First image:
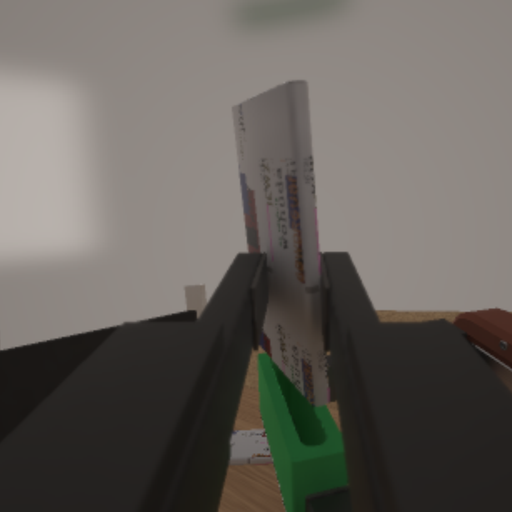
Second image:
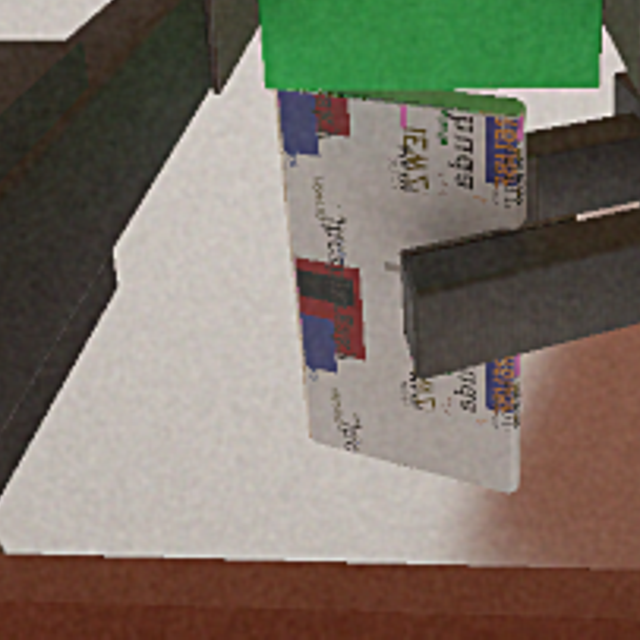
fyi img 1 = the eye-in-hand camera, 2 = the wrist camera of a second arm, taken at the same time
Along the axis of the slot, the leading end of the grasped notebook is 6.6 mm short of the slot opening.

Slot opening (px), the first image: (294, 392)
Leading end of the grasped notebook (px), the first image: (289, 368)
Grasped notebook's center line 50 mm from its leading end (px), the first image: (278, 258)
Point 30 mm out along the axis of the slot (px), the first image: (293, 326)
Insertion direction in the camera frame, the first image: [0.02, 0.98, 0.21]
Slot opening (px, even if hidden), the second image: (431, 65)
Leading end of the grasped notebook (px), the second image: (396, 92)
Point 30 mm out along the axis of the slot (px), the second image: (433, 184)
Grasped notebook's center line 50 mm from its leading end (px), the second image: (404, 269)
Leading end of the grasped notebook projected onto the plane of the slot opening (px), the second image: (395, 65)
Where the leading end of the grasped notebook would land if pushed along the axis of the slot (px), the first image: (289, 381)

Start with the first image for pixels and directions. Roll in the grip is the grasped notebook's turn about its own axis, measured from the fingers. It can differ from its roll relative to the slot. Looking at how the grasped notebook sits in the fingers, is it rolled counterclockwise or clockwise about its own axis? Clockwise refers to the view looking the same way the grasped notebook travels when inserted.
Counterclockwise

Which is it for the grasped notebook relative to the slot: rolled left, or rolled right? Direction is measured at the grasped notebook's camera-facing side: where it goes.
Right

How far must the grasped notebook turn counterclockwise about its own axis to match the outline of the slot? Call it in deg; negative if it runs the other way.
-12

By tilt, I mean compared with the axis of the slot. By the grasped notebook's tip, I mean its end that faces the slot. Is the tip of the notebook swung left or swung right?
It's swung right.

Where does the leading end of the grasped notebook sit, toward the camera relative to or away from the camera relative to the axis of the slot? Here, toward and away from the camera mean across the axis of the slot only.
Away

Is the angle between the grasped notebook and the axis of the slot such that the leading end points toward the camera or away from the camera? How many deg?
Away, 1°

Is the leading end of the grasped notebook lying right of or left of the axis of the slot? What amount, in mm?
Left, 1.9 mm

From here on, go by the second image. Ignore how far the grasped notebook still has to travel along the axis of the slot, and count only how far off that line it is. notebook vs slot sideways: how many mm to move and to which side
8.0 mm, right

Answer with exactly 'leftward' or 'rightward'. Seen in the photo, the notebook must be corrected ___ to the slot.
rightward
